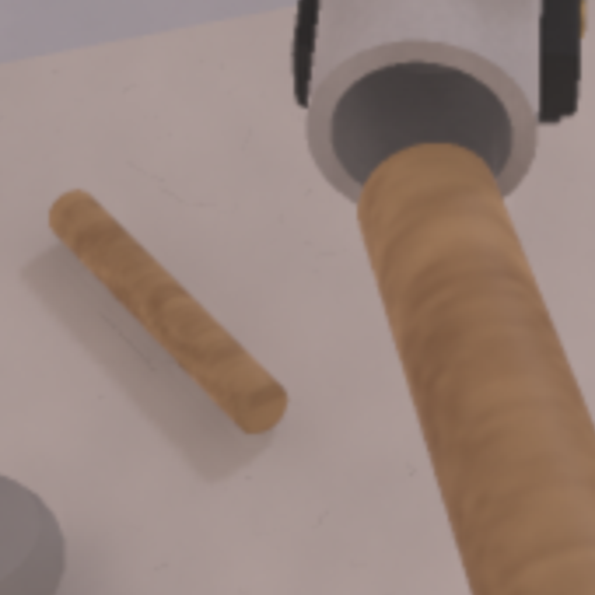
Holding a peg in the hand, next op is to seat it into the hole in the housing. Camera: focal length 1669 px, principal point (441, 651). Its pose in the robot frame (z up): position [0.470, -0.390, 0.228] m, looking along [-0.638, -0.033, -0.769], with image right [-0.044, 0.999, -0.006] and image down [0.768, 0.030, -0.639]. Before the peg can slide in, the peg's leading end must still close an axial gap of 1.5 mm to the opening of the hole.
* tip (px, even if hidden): (424, 198)
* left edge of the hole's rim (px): (330, 129)
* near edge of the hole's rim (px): (426, 62)
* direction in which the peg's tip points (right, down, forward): [-0.21, -0.75, 0.63]
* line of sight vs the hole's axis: 42°
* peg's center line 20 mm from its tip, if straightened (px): (412, 385)
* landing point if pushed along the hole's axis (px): (425, 185)

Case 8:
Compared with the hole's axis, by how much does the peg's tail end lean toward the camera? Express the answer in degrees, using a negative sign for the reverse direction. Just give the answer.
10

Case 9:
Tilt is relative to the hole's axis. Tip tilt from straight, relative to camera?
10° away from the camera.

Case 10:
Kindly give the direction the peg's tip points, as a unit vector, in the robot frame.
[-0.97, -0.25, -0.01]

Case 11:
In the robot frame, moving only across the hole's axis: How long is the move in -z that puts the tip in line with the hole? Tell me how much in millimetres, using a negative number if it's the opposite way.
-5.1

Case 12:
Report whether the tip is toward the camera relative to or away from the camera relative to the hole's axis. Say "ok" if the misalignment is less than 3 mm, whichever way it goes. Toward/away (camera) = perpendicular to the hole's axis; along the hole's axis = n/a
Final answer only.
away

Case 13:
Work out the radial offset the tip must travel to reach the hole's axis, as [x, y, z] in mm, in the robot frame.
[0.7, -0.2, 5.1]

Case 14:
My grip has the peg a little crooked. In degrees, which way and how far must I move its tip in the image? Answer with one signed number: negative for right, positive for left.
-14°
